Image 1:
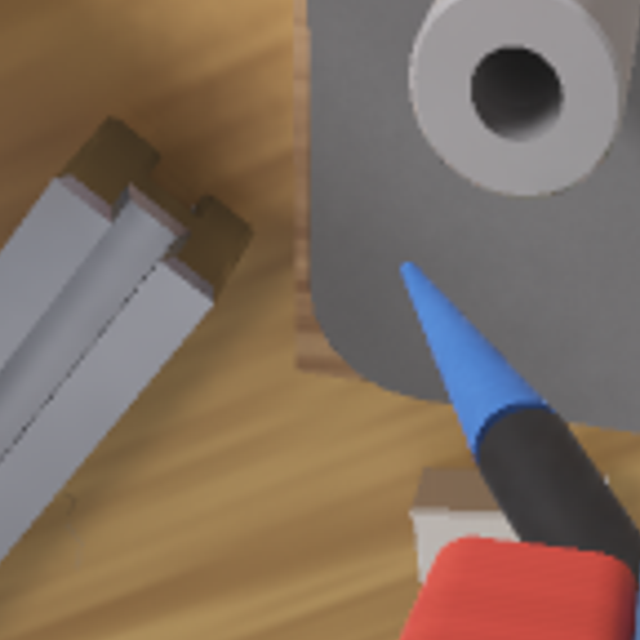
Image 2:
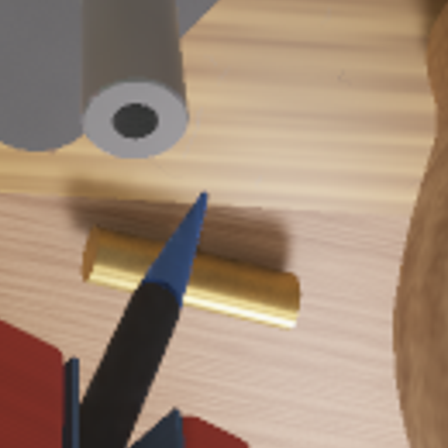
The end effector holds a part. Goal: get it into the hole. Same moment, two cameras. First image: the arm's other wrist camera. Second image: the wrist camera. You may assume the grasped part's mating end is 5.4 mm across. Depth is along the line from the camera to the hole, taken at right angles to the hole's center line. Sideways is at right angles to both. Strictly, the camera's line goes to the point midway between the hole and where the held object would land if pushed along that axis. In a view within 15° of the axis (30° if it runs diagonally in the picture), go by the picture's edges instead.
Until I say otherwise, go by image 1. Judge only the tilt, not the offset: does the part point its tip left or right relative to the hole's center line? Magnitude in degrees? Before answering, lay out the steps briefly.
Tip at [409, 269]
30 mm back along its center line: [571, 524]
If it were straight, that would be at [315, 512]
The difference has a component of 245.0 px right
At about 19.91 px/mm, that's 245.0 / 19.91 = 12.3 mm
Its rear end leans asin(12.3 / 30) = 24° that way, so its tip points left
So: left, 24°
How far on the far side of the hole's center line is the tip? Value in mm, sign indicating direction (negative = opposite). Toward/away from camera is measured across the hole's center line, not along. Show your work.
Image 1: tip at [409, 269], hole at [516, 94]
Image 2: tip at [204, 195], hole at [135, 121]
Let g be the gap along the axis, d the offset away from image 1's camera, and s the offset to the right in image 1
s ≈ -2.6 mm
In image 1 it looks 12.5 mm out along the axis: 0.33 g + 0.94 d + 0.03 s = 12.5
In image 2 it looks 9.2 mm out along the axis: 0.7 g - 0.39 d - 0.59 s = 9.2
Solving: g = 15.4 mm, d = 8.0 mm
So: +8.0
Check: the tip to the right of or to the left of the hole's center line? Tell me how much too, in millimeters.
left, 2.6 mm
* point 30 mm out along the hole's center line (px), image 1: [457, 272]
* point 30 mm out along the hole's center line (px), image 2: [147, 314]
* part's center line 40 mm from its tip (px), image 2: [107, 415]
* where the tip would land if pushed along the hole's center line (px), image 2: [194, 105]
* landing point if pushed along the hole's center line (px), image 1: [443, 182]
